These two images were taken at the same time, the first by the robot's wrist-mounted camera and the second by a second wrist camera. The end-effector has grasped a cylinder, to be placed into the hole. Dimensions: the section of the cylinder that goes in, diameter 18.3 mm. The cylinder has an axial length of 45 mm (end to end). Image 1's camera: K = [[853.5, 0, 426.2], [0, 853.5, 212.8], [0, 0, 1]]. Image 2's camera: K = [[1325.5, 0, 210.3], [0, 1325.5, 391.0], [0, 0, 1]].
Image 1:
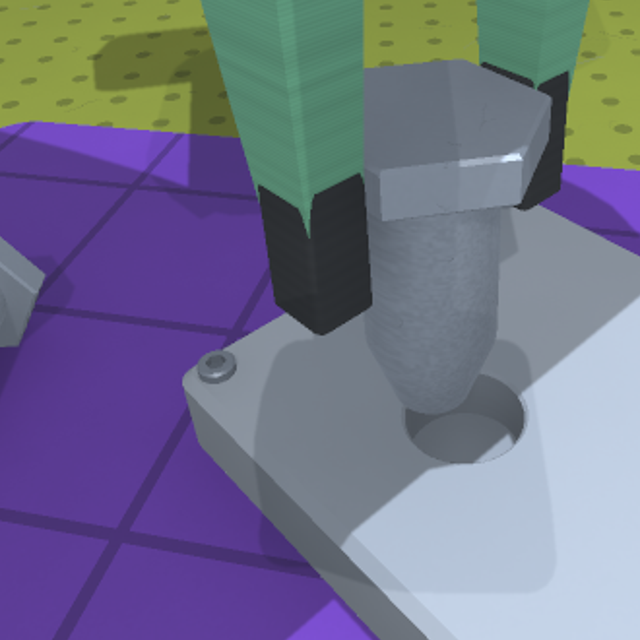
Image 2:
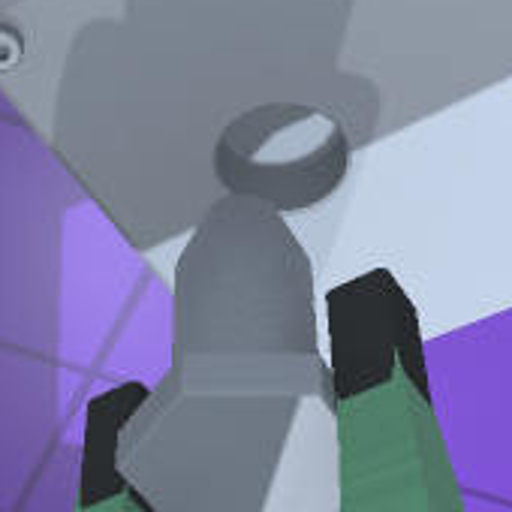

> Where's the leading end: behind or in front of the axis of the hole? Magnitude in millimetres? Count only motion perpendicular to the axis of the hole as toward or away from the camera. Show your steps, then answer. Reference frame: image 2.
Image 2: leading end at (241, 225), hole at (281, 162)
Image 1: leading end at (431, 385), hole at (464, 412)
Let g be the gap along the axis, d the offset away from image 2's camera, and s the offset to the right in image 2
s ≈ -5.7 mm
In image 2 it looks 8.3 mm out along the axis: 0.6 g + 0.8 d + 0.02 s = 8.3
In image 1 it looks 3.8 mm out along the axis: 0.67 g - 0.72 d + 0.2 s = 3.8
Solving: g = 10.3 mm, d = 2.8 mm
Answer: 2.8 mm behind
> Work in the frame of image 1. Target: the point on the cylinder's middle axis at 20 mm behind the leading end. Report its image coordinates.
(429, 277)
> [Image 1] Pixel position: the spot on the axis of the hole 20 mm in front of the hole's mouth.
(463, 316)
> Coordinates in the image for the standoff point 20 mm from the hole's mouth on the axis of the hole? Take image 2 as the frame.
(284, 255)
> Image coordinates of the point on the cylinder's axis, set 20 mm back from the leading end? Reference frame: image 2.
(244, 324)
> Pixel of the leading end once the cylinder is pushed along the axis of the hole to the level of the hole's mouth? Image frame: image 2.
(242, 178)
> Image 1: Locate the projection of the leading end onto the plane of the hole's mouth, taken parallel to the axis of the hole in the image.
(433, 433)
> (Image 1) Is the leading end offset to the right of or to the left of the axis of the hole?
left
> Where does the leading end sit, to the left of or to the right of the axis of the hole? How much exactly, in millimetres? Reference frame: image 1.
4.8 mm left
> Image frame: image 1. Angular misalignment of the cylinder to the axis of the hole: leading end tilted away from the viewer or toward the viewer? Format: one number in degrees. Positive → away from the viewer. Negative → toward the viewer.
-1
